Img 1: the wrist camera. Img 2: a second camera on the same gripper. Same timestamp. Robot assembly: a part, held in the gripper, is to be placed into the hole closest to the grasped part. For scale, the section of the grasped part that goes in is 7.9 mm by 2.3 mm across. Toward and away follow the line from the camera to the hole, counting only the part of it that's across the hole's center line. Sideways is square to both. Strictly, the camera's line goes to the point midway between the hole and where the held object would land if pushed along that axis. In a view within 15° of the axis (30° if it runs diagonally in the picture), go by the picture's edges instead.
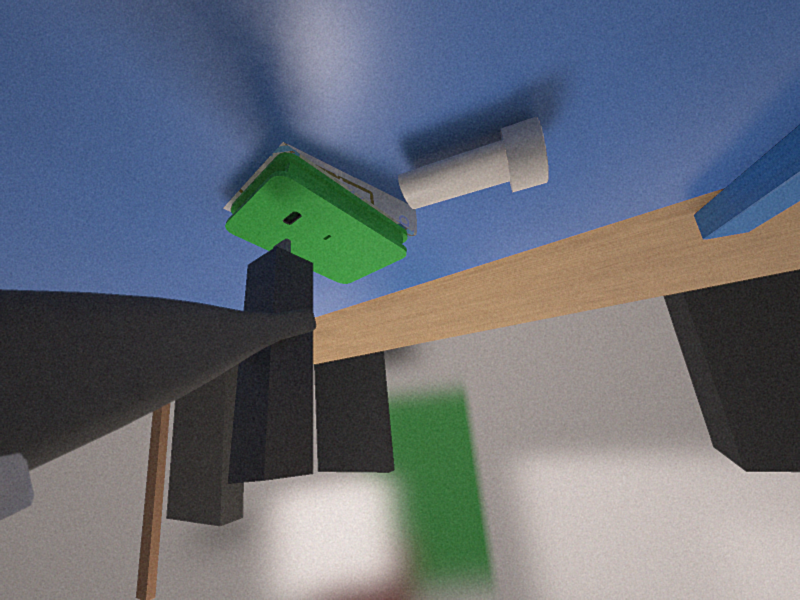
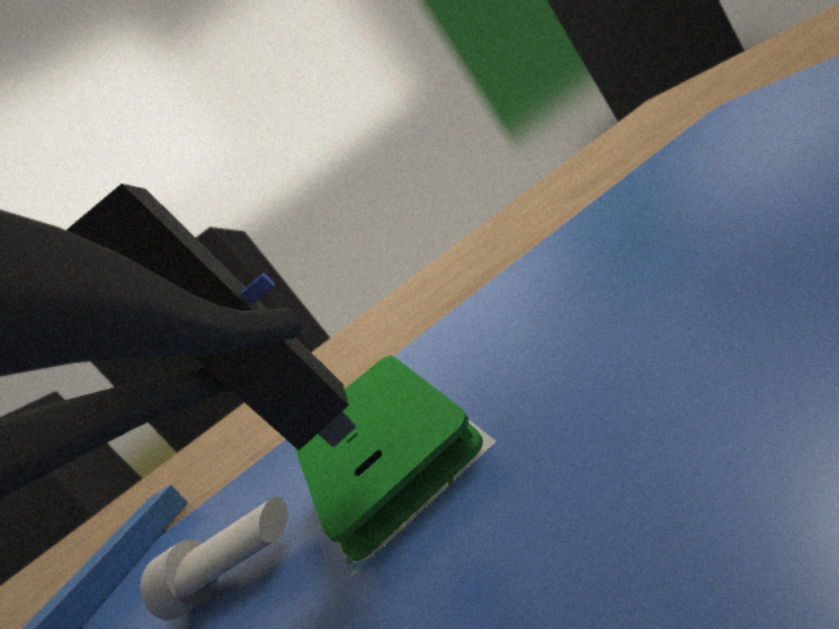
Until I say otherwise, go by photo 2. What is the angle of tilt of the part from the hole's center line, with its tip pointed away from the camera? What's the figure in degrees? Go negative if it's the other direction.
-7

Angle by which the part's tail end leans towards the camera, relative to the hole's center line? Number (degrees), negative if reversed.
-7

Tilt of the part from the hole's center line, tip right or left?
Right

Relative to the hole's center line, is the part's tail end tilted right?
No

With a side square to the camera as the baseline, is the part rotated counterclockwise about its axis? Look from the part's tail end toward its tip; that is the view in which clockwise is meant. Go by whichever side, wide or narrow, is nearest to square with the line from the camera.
No

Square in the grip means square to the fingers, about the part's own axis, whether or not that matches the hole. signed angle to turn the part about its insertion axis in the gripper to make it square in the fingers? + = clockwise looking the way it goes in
+18°

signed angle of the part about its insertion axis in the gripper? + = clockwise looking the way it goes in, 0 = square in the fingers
-18°

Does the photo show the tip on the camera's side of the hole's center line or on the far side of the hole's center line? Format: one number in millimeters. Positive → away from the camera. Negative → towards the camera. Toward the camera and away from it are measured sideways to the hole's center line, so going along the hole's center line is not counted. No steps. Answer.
-1.4

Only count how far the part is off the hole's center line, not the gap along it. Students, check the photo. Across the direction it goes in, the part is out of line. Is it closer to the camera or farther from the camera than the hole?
Closer
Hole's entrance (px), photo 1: [292, 218]
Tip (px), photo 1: [282, 243]
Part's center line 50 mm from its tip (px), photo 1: [275, 393]
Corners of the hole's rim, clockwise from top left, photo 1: [282, 221], [294, 211], [301, 215], [289, 224]
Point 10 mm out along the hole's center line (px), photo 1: [286, 241]
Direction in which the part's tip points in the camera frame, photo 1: [-0.10, -0.91, 0.41]
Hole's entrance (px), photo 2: [368, 463]
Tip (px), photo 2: [344, 435]
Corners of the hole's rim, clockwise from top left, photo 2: [353, 471], [378, 449], [382, 454], [356, 476]
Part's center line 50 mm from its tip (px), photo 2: [188, 289]
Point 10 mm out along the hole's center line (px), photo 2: [346, 438]
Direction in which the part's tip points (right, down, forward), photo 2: [0.63, 0.72, 0.31]
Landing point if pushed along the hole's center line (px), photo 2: [370, 465]
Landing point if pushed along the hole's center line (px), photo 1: [288, 216]

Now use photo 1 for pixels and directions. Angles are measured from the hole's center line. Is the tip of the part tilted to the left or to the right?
The tip is tilted to the left.

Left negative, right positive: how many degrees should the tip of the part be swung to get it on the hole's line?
8°
